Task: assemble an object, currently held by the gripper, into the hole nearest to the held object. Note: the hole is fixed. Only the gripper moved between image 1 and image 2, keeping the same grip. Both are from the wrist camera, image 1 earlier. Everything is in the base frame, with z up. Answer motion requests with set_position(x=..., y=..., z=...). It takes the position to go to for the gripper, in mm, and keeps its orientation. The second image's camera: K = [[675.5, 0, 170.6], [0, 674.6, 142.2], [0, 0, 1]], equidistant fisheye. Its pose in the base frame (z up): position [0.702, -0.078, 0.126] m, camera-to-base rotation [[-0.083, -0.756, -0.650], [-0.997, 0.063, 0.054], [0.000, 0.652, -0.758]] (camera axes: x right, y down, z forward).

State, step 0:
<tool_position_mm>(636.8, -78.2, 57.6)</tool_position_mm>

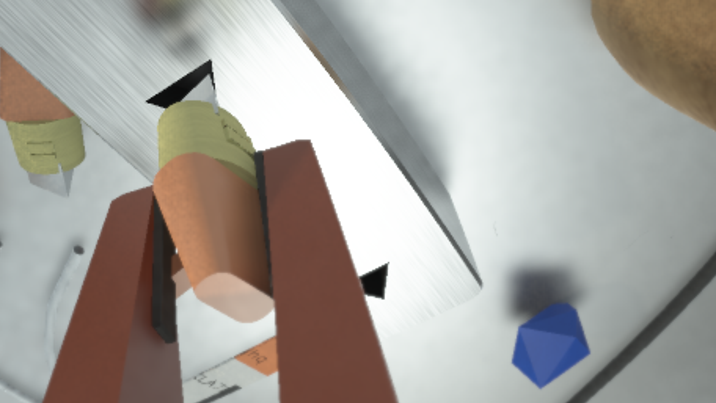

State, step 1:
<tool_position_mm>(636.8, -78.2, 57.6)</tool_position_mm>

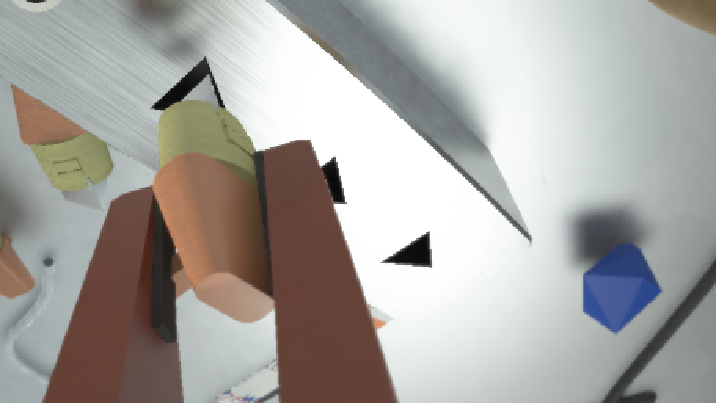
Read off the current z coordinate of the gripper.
57.6
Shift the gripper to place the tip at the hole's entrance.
set_position(x=633.0, y=-77.7, z=48.8)
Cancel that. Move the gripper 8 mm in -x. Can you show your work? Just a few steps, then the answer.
Now at (636.8, -78.2, 57.6)
Move by (-8.0, 0.0, 0.0)
x: 636.8 - 8.0 = 628.8
y: -78.2 + 0.0 = -78.2
z: 57.6 + 0.0 = 57.6
Final answer: set_position(x=628.8, y=-78.2, z=57.6)
